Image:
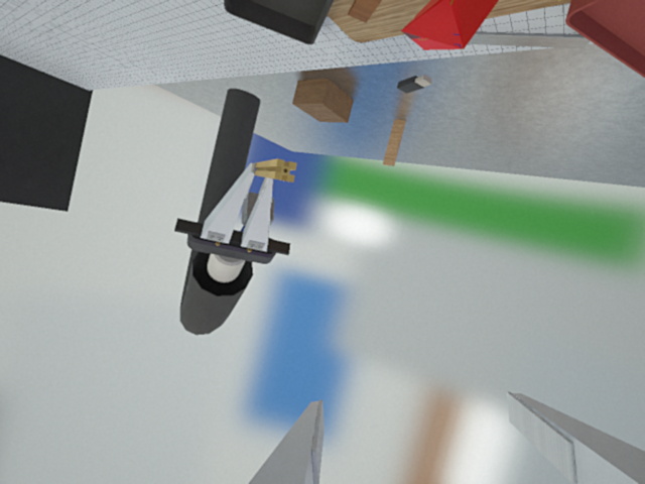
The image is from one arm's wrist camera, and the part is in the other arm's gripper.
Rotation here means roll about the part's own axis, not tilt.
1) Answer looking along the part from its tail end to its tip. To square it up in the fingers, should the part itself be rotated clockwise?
No
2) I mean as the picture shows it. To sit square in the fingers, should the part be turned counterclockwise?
No
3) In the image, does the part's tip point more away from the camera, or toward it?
Toward
